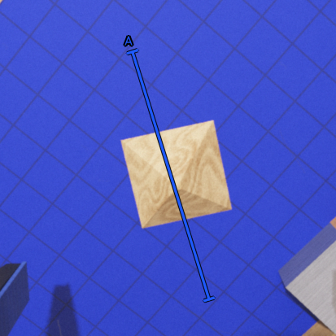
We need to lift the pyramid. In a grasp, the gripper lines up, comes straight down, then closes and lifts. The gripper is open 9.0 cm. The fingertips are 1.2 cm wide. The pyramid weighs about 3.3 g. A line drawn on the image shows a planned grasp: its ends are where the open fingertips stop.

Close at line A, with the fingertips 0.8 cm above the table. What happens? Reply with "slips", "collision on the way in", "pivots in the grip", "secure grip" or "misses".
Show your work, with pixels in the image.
Open fingertips: (132, 51) and (209, 299)
Way in: clear.
The fingers overlap it by 0.7 cm from their tips.
They meet a corner or a slope.
That's too steep for friction to hold.
Answer: slips
